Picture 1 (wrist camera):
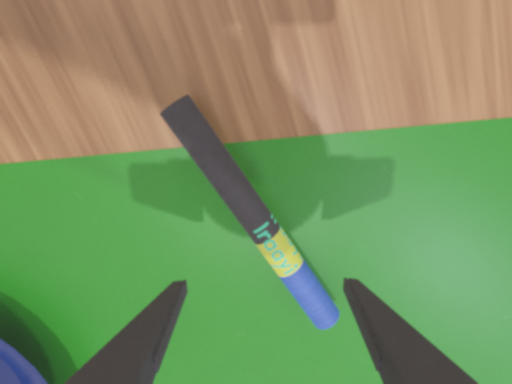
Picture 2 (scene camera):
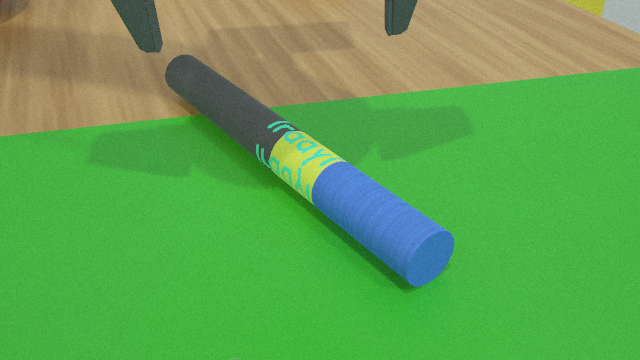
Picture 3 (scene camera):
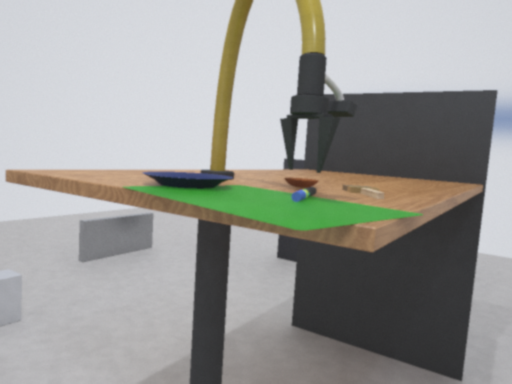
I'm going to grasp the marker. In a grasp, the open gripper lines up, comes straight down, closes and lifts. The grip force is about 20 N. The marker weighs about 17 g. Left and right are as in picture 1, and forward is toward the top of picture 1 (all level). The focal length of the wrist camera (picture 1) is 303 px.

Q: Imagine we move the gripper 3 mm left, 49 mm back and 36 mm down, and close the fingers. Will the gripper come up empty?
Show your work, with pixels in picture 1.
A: Open fingertips: (203, 320) and (313, 319)
Their height above the table: 12 mm
Way in: a finger hits the marker at (321, 320).
Answer: Yes.

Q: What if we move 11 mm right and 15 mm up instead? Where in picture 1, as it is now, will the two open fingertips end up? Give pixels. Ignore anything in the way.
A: (209, 311) and (387, 309)

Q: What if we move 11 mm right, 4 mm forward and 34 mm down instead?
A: (224, 237) and (348, 235)

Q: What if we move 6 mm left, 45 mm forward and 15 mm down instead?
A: (173, 166) and (329, 163)

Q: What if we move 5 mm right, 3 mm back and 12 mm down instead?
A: (205, 274) and (347, 272)

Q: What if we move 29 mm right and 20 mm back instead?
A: (260, 326) and (409, 324)

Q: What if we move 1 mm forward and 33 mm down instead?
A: (202, 244) and (326, 242)

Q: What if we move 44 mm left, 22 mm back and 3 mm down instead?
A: (92, 324) and (234, 322)
